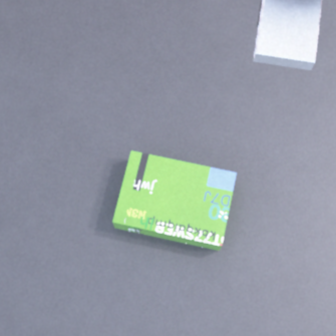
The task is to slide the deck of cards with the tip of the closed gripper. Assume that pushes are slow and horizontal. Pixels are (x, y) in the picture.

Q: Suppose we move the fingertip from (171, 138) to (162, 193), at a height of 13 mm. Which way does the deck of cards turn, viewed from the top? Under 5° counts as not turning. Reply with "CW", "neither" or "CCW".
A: CCW
